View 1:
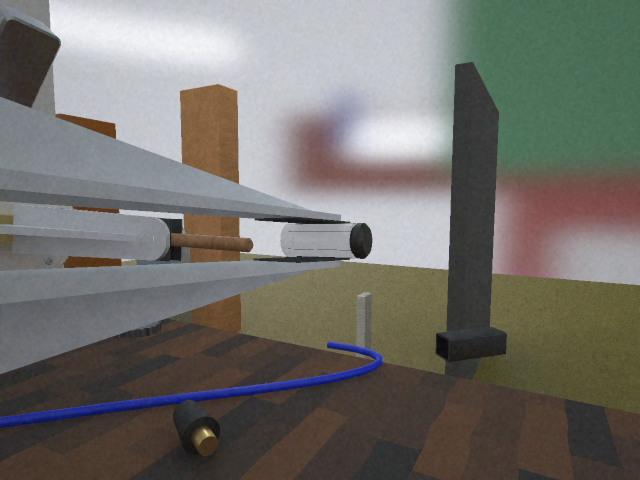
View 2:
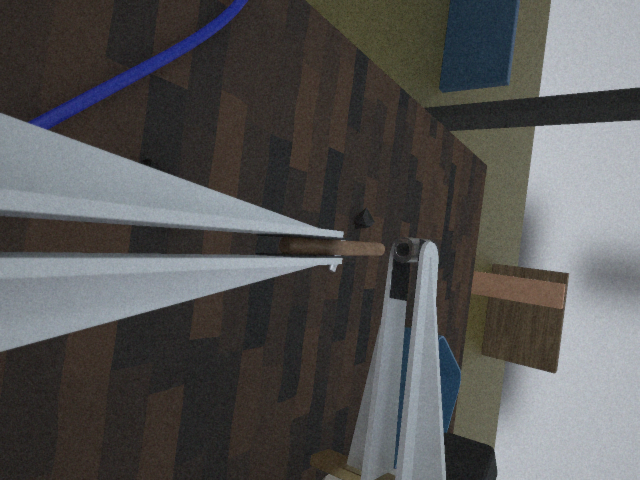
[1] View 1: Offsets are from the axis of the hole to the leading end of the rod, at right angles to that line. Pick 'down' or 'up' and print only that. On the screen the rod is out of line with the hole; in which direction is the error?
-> down
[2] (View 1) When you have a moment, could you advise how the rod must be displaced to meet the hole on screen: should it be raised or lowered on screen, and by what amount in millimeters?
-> Raised, 2.4 mm
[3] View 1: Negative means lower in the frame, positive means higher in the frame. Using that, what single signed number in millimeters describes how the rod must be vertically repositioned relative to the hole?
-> +2.4 mm
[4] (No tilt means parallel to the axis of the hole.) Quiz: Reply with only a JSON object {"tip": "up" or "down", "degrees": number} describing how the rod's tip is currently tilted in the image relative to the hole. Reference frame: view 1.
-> {"tip": "down", "degrees": 2.6}
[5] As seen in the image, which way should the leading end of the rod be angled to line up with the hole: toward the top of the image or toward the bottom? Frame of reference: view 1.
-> top
